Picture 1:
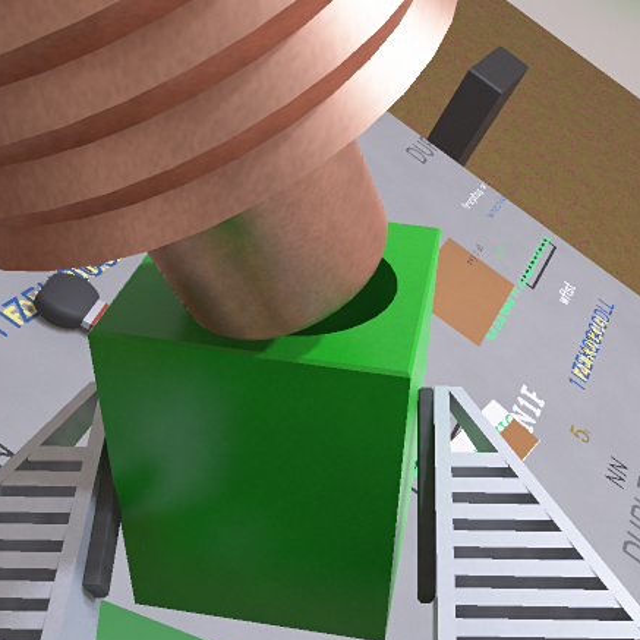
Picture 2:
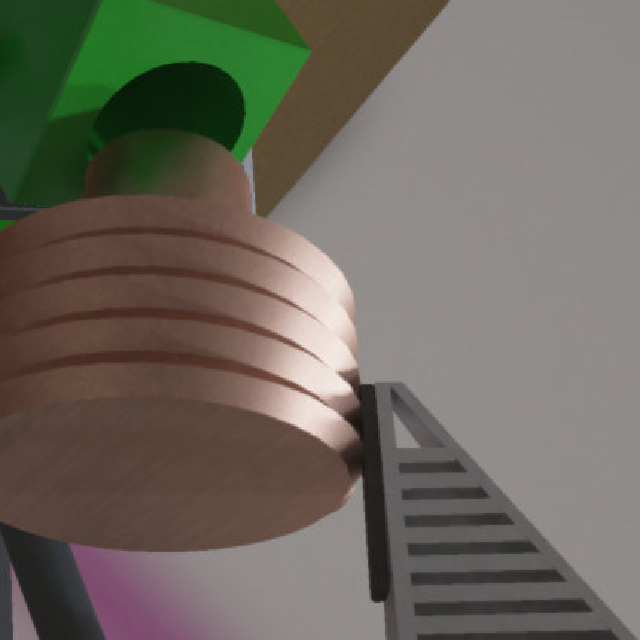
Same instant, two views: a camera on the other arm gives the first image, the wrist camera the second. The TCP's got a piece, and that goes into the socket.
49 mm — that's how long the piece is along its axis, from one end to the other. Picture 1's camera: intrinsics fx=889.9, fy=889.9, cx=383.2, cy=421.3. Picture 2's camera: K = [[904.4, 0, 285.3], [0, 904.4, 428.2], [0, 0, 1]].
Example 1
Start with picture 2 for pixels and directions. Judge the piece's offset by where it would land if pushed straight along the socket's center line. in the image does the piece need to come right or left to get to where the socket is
right
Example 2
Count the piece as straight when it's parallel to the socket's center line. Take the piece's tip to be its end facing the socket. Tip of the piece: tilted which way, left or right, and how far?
24° to the right
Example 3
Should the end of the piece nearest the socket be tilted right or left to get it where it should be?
left
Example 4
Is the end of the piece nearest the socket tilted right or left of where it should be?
right
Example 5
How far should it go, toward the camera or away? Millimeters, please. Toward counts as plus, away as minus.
+4 mm
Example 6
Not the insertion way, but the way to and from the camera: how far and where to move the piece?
4 mm closer to the camera
